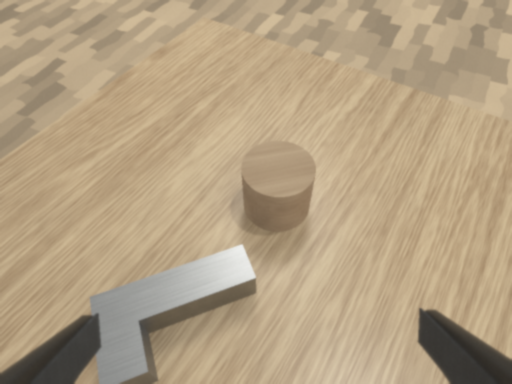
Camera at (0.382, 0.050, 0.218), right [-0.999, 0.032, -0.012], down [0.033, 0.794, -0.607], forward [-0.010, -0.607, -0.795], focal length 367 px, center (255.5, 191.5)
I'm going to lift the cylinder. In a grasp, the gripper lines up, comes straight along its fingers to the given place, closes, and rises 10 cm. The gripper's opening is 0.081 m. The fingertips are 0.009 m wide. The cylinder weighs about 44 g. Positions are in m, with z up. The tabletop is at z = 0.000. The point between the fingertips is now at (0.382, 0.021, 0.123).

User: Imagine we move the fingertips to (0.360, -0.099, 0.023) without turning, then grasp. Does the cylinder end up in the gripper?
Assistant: Yes.
